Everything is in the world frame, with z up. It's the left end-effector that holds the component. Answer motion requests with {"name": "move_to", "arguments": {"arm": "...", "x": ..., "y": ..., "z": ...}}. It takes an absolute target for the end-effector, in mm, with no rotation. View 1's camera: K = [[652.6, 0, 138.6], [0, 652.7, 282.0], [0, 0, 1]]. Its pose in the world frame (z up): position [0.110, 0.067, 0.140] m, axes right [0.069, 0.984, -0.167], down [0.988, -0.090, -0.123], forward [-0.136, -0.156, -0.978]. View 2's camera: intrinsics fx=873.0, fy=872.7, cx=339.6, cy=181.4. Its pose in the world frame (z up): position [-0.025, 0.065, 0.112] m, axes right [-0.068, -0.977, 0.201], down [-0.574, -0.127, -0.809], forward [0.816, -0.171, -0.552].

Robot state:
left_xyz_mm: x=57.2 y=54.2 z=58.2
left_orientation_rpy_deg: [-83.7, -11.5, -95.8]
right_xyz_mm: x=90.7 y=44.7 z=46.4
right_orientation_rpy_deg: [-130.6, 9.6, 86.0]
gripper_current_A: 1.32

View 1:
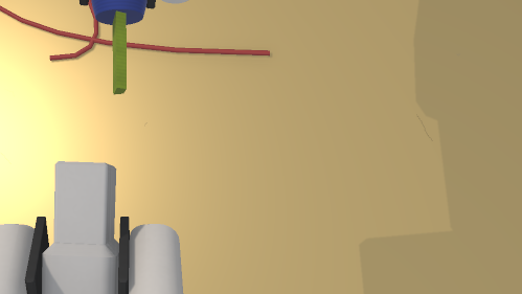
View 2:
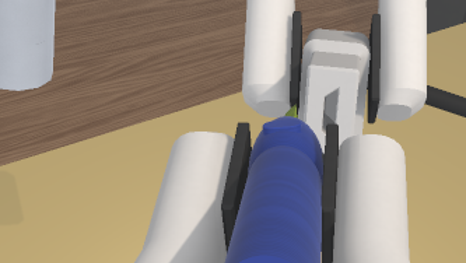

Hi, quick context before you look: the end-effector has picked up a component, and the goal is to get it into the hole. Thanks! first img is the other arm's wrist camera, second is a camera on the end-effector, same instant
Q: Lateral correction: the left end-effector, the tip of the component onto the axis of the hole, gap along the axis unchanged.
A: {"name": "move_to", "arguments": {"arm": "left", "x": 56.6, "y": 49.9, "z": 58.5}}
